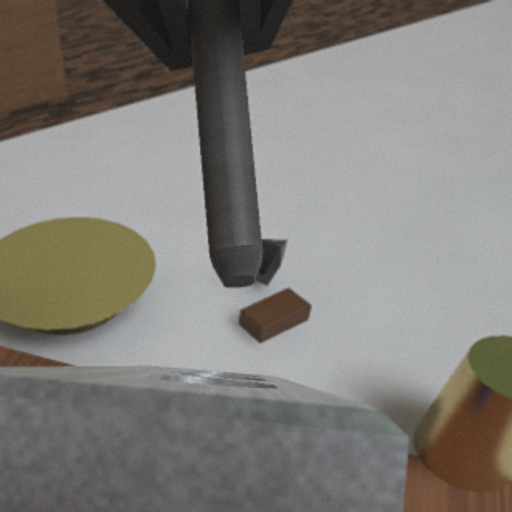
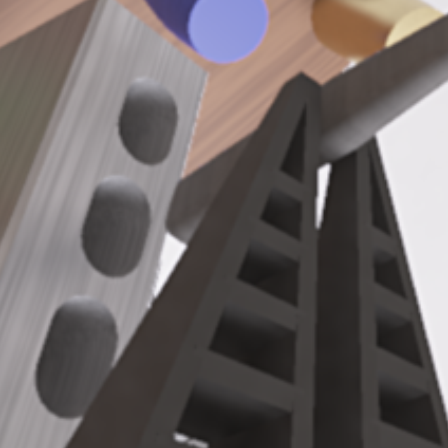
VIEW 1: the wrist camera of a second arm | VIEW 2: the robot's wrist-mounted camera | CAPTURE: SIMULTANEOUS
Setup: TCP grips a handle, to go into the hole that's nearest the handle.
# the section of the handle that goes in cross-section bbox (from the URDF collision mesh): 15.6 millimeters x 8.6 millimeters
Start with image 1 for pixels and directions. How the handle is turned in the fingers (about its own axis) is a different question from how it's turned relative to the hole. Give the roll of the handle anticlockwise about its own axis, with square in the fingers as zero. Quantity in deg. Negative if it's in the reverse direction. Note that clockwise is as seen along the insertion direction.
1.0

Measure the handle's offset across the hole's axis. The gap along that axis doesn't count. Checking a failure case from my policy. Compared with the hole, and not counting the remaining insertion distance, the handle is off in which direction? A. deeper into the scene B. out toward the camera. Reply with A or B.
B

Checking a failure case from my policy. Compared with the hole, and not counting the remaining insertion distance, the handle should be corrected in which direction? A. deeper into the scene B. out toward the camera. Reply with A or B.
A

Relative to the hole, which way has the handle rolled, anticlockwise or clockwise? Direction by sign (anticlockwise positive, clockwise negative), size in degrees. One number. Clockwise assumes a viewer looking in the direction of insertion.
-1.7

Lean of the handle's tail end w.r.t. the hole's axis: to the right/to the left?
left

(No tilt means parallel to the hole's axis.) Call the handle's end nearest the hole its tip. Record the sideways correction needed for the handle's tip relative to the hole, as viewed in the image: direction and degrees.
Left, 9.5°

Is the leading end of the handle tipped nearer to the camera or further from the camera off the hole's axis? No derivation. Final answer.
nearer

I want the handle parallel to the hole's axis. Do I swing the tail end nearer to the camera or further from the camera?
nearer

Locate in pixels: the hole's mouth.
[217, 375]

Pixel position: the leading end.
[238, 281]

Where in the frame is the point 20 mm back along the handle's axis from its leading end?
[228, 168]

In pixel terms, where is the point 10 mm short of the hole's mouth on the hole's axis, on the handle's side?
[222, 318]

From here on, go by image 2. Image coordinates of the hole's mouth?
[117, 225]

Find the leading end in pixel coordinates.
[177, 218]

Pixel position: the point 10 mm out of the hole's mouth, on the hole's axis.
[150, 213]

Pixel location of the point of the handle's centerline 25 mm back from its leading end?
[254, 169]

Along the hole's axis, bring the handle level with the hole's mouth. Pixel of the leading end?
[124, 236]

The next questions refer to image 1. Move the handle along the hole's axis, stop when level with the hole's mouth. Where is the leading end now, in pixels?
[230, 377]

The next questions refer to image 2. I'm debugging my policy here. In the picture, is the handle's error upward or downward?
Downward

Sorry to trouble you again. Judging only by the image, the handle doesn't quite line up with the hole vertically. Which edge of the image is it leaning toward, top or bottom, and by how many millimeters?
Bottom, 3 mm

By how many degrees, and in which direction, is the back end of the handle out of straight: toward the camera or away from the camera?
4.7°, toward the camera
